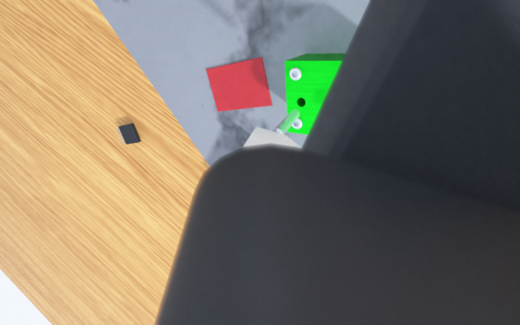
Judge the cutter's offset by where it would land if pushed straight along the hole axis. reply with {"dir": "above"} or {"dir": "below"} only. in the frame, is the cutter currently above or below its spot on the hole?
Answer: {"dir": "below"}

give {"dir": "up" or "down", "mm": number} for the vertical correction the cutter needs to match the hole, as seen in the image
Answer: {"dir": "up", "mm": 0.8}

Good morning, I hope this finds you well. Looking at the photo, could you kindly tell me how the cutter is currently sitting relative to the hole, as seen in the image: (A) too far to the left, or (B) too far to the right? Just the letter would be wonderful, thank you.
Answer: B

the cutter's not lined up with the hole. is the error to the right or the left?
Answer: to the right

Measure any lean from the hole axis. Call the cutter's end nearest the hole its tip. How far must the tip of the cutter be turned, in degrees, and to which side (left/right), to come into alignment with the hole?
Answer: 10 degrees, right
